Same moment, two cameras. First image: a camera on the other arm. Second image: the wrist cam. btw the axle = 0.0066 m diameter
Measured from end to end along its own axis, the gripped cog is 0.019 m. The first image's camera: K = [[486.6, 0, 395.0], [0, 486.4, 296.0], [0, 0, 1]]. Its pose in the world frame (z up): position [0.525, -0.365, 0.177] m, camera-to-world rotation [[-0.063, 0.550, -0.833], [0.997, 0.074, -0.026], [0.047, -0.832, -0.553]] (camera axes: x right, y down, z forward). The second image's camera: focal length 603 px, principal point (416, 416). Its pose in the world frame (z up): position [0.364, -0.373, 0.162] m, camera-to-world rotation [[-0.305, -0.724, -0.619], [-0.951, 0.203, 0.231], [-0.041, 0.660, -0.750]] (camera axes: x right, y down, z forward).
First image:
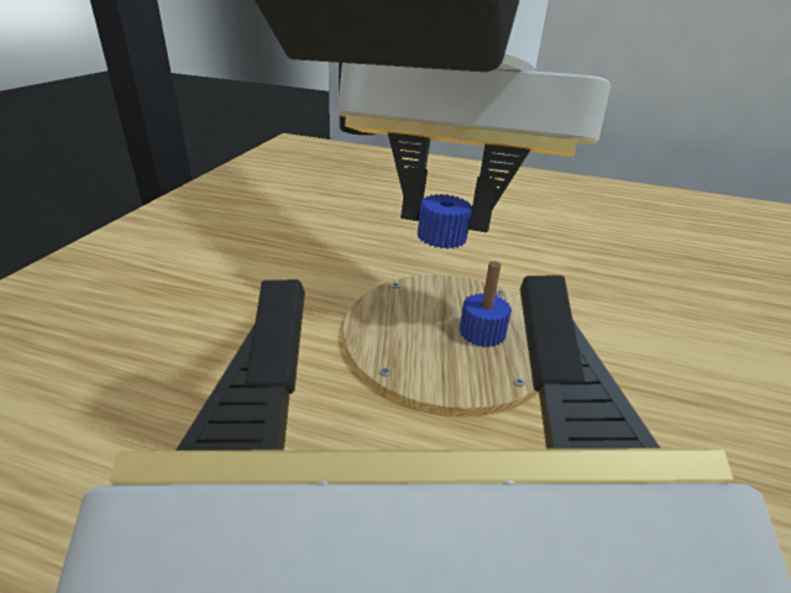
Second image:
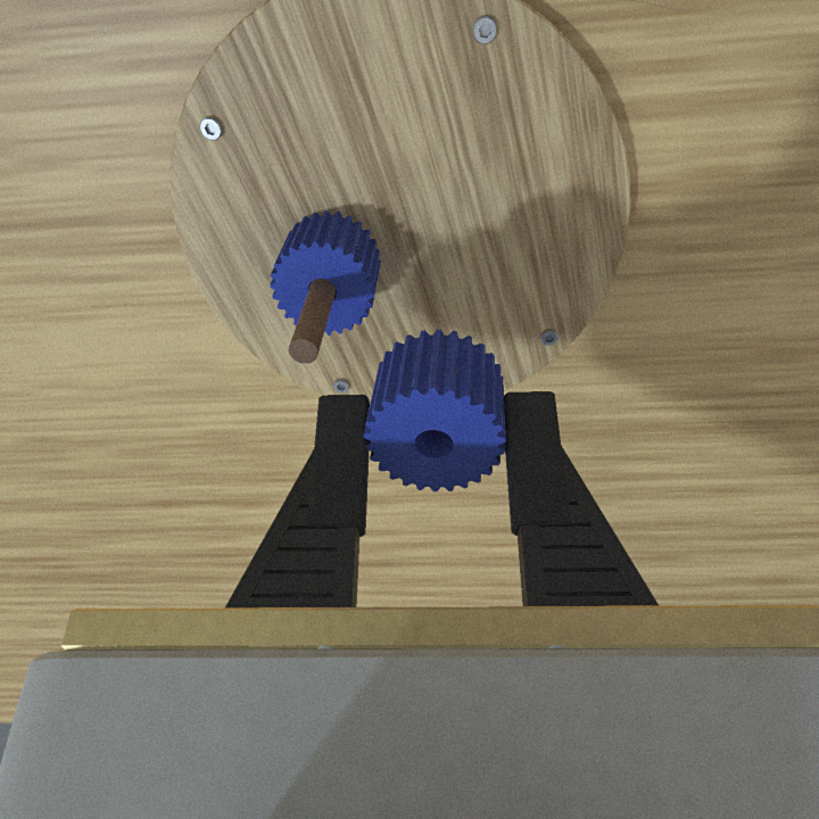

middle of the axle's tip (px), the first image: (495, 264)
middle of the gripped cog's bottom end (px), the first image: (441, 237)
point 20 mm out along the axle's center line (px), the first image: (501, 229)
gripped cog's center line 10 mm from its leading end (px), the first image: (444, 220)
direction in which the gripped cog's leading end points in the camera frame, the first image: [-0.09, 0.82, 0.57]
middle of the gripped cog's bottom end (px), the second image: (439, 382)
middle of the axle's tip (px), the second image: (303, 351)
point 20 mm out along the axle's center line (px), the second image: (284, 410)
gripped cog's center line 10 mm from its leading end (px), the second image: (436, 413)
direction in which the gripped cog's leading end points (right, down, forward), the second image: [0.09, -0.66, 0.75]
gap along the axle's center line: 8.4 mm
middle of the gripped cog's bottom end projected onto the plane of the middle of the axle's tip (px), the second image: (440, 359)
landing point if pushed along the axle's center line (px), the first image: (440, 250)
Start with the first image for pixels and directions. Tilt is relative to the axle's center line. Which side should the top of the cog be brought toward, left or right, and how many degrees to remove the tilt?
Left, 2°
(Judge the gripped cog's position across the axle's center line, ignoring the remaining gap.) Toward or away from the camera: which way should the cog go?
Toward the camera
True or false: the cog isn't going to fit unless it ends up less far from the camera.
True
